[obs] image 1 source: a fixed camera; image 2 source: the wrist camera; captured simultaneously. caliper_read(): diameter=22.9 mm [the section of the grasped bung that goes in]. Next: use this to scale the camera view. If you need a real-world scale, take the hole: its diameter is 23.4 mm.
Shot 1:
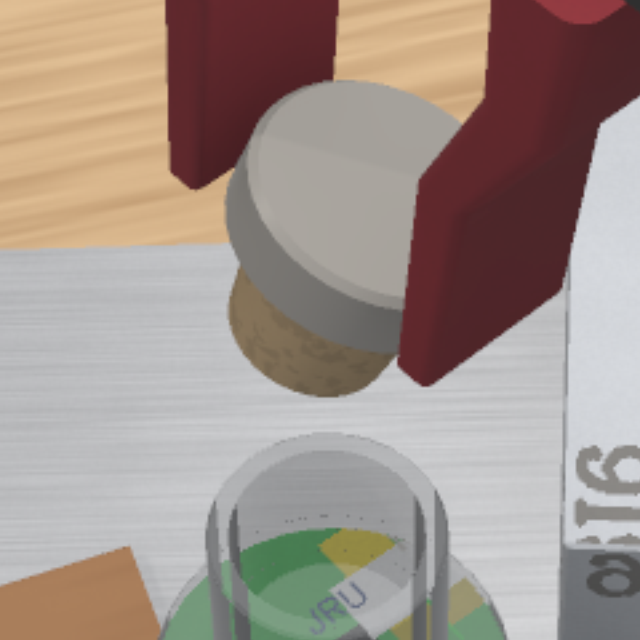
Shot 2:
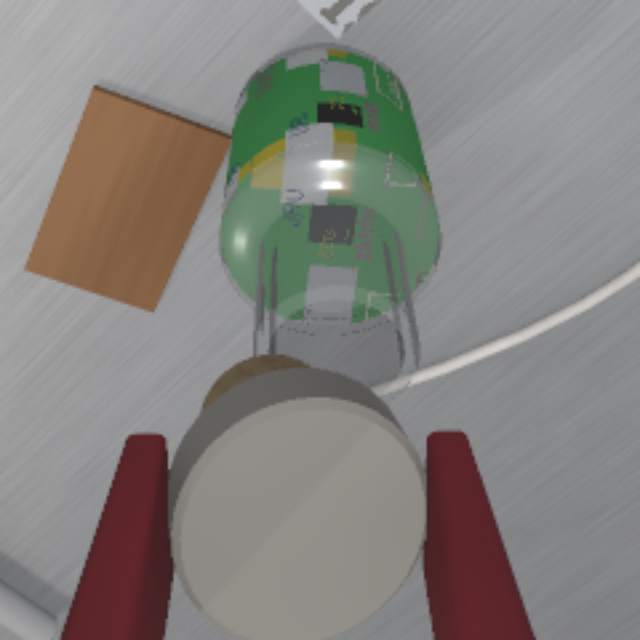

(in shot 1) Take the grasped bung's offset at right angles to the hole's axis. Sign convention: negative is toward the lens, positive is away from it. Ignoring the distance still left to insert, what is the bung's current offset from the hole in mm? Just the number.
13.9

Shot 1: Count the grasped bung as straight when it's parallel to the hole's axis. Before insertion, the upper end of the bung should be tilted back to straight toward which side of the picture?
Left

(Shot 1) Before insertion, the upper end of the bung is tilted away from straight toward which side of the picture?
Right

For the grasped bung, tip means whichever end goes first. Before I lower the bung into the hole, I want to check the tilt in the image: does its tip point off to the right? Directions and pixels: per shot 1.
No

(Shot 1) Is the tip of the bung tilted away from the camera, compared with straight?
No

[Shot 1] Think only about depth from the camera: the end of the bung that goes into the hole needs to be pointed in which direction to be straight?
Away from the camera

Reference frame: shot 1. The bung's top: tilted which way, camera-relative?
Away from the camera.

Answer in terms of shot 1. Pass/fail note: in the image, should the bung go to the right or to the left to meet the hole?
To the right
